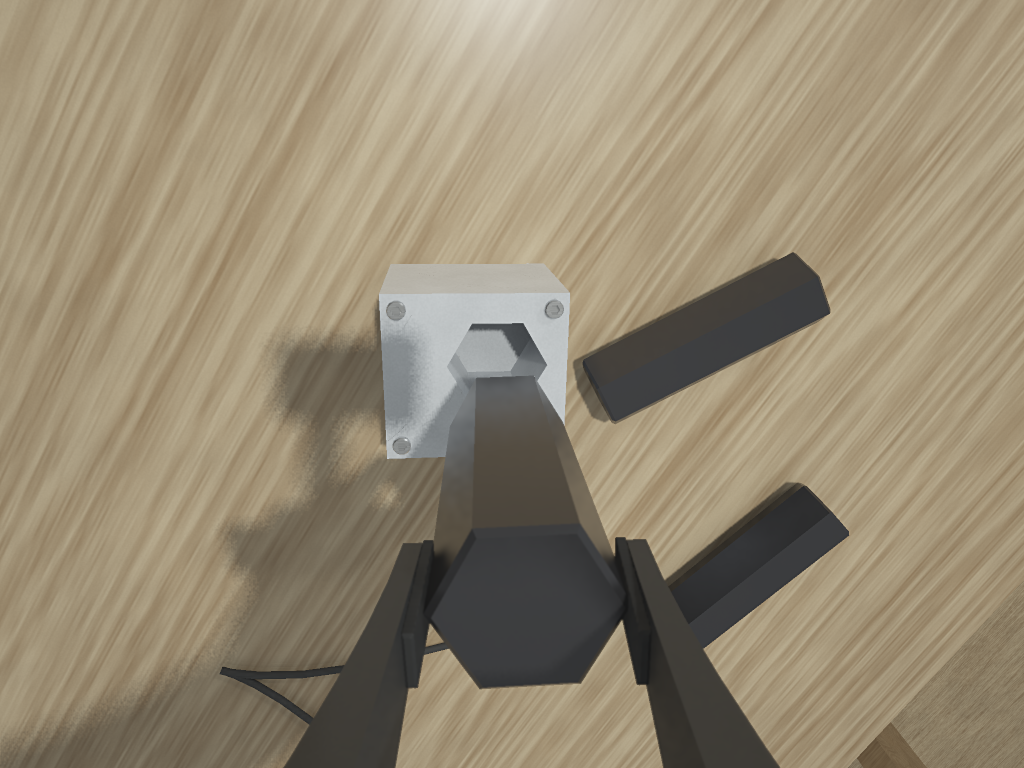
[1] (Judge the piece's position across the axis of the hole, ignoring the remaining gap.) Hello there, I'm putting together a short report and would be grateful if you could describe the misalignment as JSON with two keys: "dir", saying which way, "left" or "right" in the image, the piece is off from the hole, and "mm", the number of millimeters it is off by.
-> {"dir": "left", "mm": 2}
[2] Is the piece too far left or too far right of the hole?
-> left
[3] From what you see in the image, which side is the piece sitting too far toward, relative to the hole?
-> The left
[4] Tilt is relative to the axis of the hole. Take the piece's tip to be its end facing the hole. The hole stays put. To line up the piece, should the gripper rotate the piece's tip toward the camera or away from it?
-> Rotate the tip 5° toward the camera.
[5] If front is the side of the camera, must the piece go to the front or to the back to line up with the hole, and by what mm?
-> To the front, 7 mm.
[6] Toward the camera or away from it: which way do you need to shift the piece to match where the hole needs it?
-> Toward
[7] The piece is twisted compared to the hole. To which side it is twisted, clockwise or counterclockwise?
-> Counterclockwise
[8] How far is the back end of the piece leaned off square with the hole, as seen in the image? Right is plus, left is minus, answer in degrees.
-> -2°
